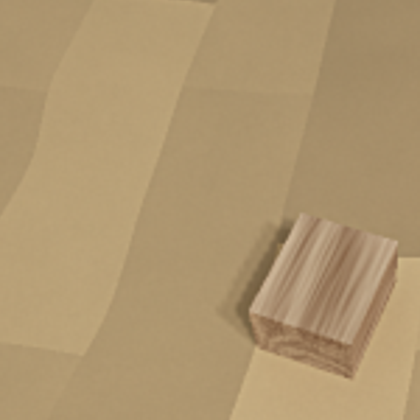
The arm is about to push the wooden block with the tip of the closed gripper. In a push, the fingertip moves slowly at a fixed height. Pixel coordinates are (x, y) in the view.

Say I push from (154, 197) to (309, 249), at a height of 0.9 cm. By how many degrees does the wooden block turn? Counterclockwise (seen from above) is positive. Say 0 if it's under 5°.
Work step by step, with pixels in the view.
In the view, it goes mostly right.
The center of mass is at (326, 295). Projected to the push's height, it's at (326, 290).
The push's line passes above the center of mass.
Pushing right, above the center of mass, turns it clockwise.
Answer: -27
